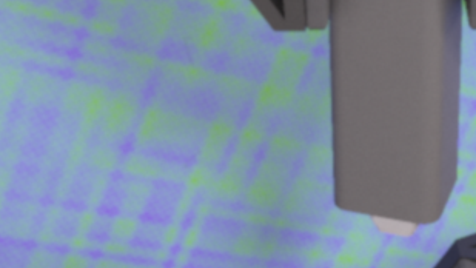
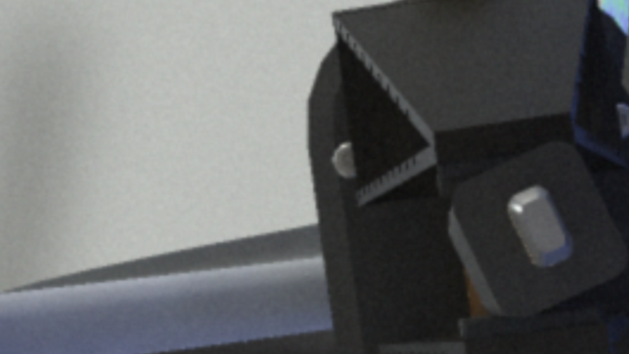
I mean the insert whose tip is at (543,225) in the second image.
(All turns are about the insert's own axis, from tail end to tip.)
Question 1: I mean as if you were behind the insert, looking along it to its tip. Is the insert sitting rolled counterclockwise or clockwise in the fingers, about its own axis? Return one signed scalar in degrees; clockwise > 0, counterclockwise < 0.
17

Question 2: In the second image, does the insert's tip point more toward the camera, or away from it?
toward

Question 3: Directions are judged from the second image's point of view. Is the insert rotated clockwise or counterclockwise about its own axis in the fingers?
counterclockwise
